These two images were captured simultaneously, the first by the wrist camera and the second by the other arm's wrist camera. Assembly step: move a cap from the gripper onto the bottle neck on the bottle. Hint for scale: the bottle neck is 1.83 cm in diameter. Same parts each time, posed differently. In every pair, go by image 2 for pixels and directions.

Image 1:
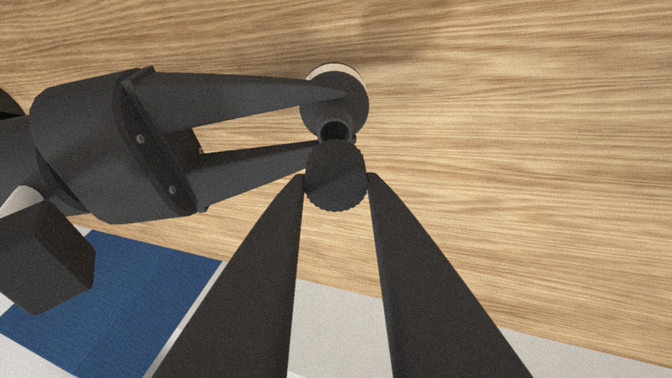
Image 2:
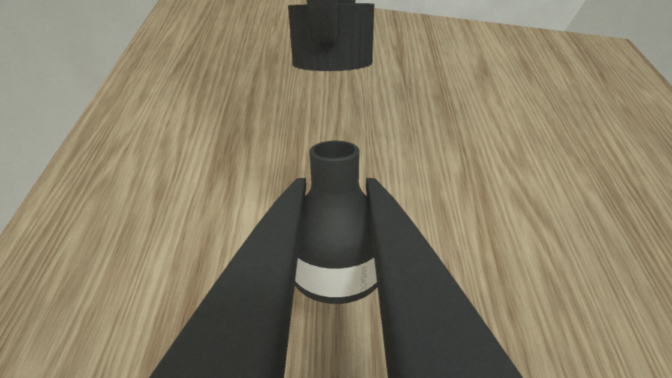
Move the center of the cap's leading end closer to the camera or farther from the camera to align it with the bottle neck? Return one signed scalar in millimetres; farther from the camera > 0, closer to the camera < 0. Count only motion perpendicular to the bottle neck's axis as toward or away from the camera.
0

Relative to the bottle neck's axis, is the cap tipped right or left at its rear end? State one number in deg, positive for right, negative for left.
0.0

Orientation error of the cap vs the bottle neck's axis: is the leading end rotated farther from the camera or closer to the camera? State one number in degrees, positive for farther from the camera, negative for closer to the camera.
0.0
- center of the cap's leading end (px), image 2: (332, 63)
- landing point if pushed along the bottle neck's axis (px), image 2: (334, 149)
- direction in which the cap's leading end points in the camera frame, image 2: [0.02, 0.87, 0.50]
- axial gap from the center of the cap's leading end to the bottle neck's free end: 30 mm

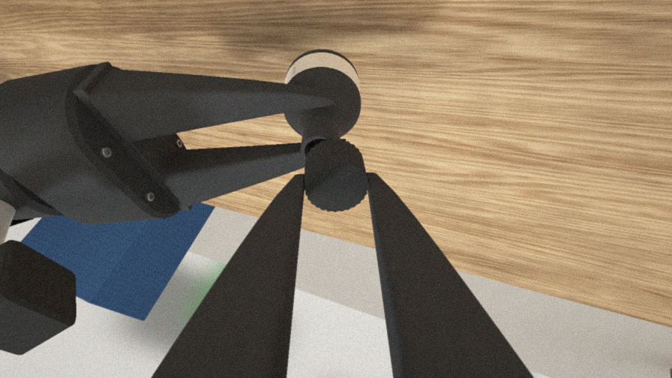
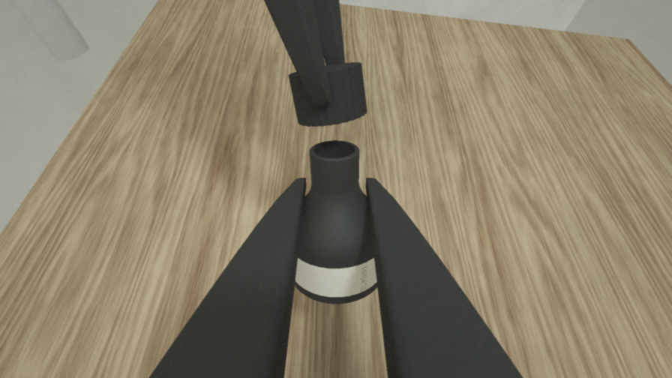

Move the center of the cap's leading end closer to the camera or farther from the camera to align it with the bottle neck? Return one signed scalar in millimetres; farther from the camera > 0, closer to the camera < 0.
-6

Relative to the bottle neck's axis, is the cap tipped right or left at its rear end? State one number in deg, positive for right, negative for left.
-7.6

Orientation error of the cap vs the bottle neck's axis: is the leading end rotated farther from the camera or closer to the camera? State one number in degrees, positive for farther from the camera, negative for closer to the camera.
-4.8
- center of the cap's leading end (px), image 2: (332, 116)
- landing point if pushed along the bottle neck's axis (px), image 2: (332, 142)
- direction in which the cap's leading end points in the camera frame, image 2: [0.15, 0.90, 0.42]
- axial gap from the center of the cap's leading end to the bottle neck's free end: 10 mm

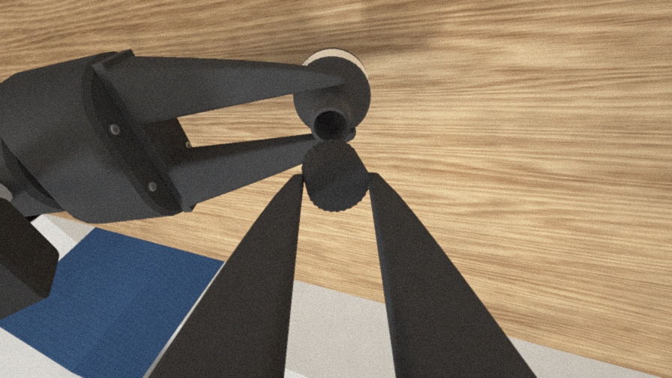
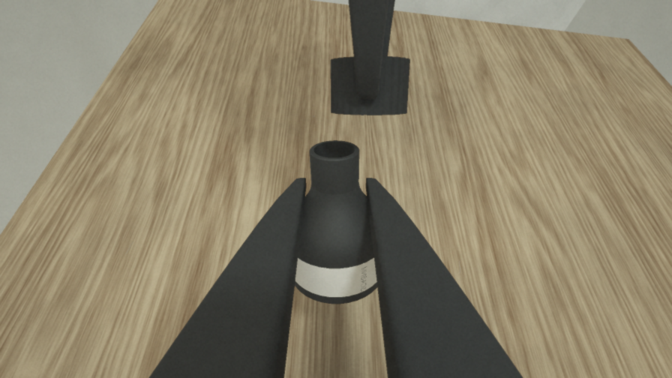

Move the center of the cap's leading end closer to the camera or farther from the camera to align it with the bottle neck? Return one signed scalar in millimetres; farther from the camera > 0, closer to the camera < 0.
2

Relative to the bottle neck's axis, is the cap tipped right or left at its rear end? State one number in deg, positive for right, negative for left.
0.6

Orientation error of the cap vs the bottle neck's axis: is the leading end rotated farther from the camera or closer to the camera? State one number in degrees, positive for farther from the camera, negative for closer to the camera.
-13.5
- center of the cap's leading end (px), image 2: (368, 112)
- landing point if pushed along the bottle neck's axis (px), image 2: (367, 151)
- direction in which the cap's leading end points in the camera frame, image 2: [0.00, 0.96, 0.28]
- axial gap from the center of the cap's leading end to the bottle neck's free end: 14 mm

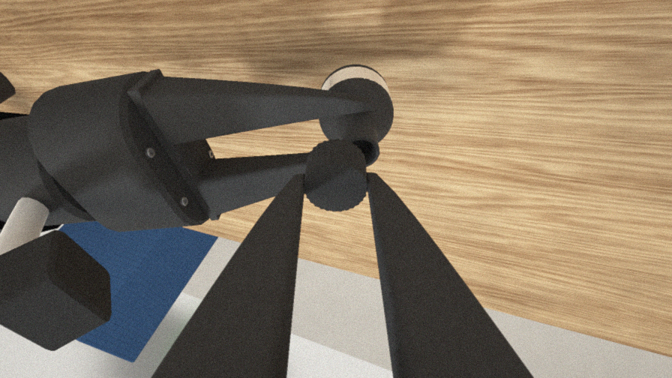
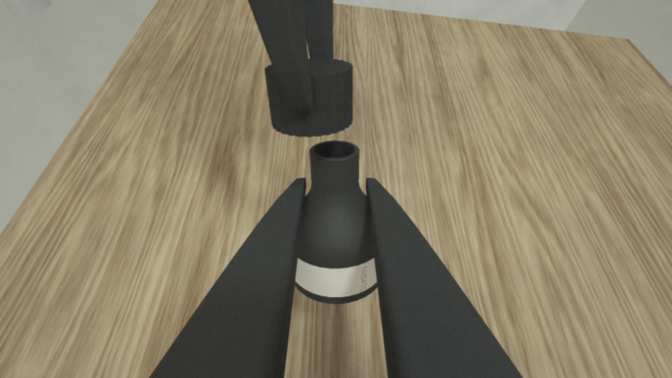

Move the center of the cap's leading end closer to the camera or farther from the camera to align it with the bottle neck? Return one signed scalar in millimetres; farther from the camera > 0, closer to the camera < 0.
10

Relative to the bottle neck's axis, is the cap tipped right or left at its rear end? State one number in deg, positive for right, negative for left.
-0.5

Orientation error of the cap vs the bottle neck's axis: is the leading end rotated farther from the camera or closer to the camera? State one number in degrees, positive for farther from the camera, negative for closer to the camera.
1.7
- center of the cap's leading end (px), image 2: (312, 121)
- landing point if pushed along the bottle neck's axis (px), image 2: (314, 162)
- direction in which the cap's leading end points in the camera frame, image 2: [0.03, 0.85, 0.52]
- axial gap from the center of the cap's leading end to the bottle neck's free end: 14 mm

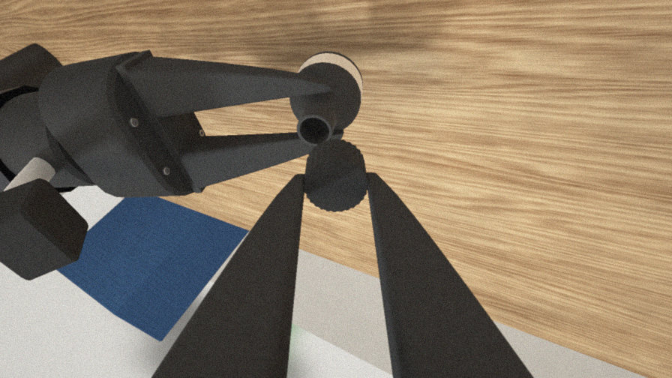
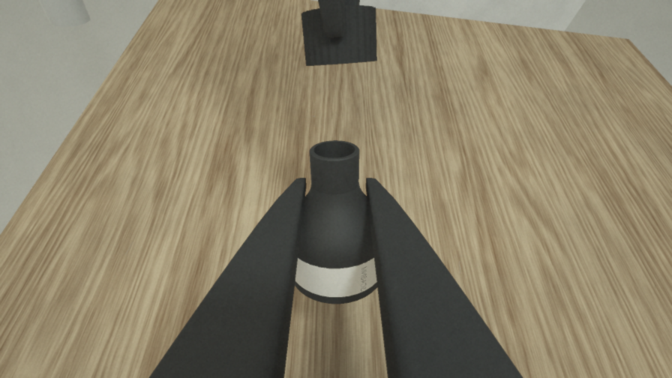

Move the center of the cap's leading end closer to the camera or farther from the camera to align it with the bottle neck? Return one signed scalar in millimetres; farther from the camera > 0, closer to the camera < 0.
-14

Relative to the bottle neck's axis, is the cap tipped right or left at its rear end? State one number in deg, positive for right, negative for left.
-2.9

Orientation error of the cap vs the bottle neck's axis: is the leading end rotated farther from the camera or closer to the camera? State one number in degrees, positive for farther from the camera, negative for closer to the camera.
-8.5
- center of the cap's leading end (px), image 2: (341, 63)
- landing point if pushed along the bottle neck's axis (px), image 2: (342, 135)
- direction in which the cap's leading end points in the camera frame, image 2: [0.07, 0.93, 0.36]
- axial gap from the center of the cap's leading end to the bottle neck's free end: 27 mm

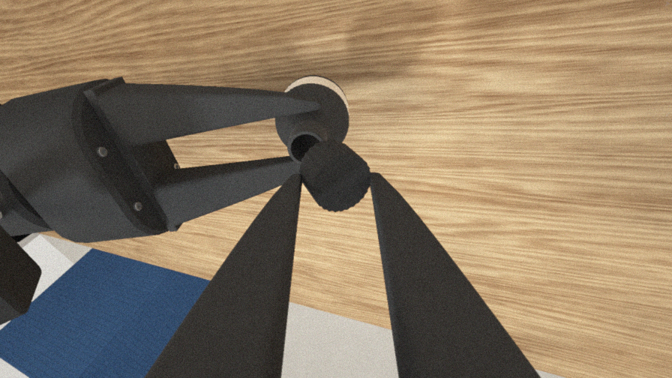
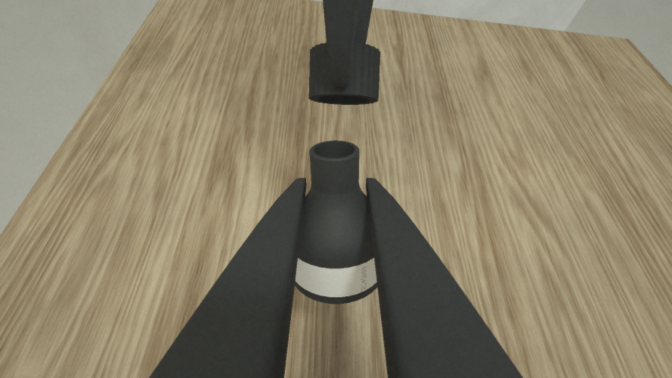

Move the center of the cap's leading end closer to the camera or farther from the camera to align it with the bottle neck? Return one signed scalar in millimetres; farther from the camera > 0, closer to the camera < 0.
-10

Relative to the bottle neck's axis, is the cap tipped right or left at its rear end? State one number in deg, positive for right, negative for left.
2.8

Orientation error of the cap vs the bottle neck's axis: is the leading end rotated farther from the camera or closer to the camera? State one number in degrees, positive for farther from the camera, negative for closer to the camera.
-23.7
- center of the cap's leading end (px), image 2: (343, 100)
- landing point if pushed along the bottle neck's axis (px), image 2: (343, 139)
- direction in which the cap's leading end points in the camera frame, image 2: [-0.03, 0.99, 0.11]
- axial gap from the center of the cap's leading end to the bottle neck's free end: 15 mm
